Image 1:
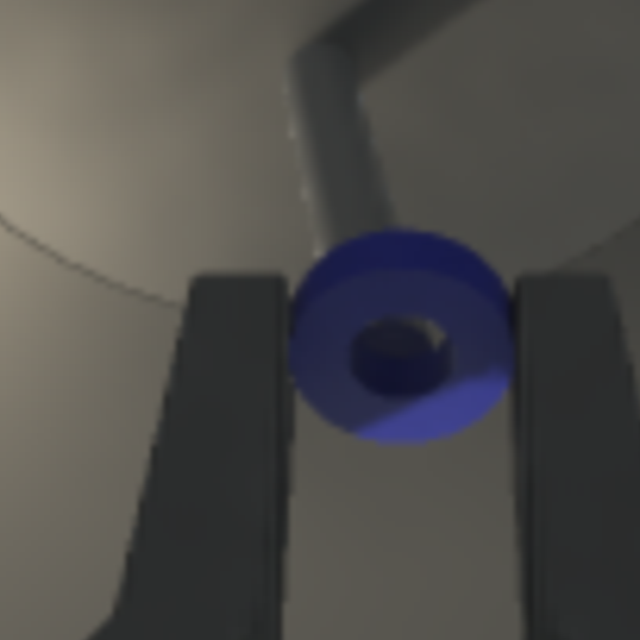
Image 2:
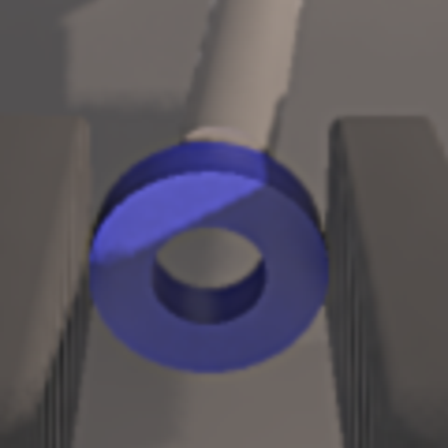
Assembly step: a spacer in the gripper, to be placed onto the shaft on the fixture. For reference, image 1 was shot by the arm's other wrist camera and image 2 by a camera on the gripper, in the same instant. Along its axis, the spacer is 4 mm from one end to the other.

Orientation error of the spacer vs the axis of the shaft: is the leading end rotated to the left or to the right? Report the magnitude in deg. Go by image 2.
left, 6 deg

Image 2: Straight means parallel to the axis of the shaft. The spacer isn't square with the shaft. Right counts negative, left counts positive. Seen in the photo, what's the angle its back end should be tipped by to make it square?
6°

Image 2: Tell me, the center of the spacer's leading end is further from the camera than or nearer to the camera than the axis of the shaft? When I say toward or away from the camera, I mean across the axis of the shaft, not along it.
further

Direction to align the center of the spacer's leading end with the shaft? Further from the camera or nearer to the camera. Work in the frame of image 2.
nearer

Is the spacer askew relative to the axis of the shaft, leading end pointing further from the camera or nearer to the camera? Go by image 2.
further
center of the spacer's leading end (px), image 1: (401, 315)
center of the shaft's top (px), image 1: (389, 362)
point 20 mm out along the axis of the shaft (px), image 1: (430, 530)
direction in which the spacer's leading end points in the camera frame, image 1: [0.00, -0.57, 0.82]
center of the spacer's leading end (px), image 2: (208, 241)
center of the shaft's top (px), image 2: (222, 168)
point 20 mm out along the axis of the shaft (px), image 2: (173, 396)
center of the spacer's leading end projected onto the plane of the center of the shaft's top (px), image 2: (212, 223)
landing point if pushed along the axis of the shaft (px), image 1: (398, 302)

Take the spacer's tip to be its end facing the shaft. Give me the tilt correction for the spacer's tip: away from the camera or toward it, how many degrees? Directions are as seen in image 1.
Away from the camera, 8°
